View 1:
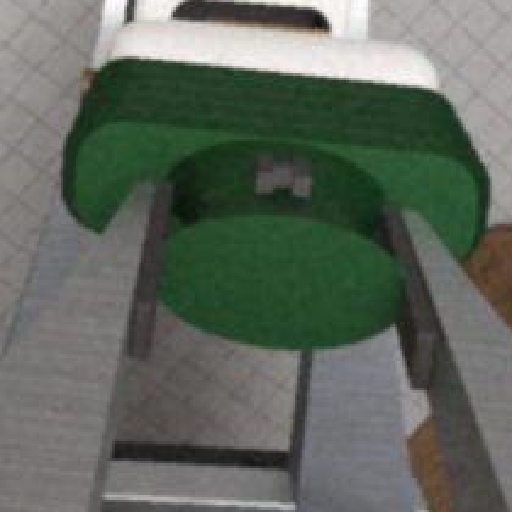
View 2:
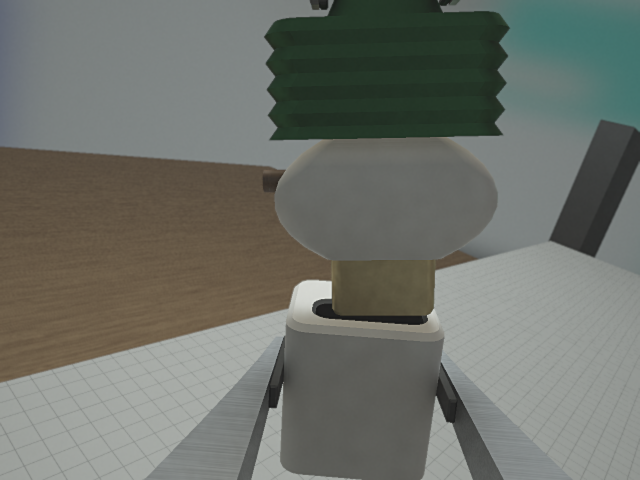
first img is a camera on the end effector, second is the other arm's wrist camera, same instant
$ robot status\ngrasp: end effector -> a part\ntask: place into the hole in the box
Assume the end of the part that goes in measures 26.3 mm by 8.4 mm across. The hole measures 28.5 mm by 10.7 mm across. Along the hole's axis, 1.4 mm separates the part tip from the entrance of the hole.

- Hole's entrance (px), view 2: x=369, y=311

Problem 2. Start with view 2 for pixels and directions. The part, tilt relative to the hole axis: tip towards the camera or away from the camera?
Towards

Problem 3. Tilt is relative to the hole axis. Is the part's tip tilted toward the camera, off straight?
Yes.
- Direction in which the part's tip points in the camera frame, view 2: [0.02, 0.98, 0.21]

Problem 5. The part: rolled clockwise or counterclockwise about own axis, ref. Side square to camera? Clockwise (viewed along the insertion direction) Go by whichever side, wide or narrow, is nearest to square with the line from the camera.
Counterclockwise
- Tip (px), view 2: x=382, y=309
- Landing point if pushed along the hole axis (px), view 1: x=265, y=42

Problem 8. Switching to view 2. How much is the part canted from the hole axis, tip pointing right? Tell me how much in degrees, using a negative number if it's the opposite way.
5
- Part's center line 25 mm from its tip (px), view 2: x=382, y=215
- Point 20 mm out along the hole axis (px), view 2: x=376, y=239
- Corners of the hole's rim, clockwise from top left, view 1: x=176, y=1, x=328, y=13, x=321, y=66, x=171, y=54
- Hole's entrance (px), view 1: x=249, y=34
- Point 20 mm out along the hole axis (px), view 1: x=258, y=74
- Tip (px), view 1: x=266, y=45

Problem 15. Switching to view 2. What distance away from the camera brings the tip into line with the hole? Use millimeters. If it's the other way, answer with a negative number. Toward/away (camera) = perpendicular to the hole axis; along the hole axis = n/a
1.2

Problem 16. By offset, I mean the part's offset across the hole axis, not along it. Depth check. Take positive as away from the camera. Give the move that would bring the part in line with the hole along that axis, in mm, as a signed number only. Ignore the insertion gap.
+1.2
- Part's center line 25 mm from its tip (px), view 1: x=268, y=87
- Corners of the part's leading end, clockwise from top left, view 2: x=334, y=304, x=427, y=304, x=433, y=315, x=334, y=315
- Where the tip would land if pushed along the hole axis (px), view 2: x=381, y=314

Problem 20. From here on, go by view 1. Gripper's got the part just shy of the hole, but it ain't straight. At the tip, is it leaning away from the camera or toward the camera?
Away

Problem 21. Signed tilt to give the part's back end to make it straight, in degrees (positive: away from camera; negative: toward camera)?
+5°
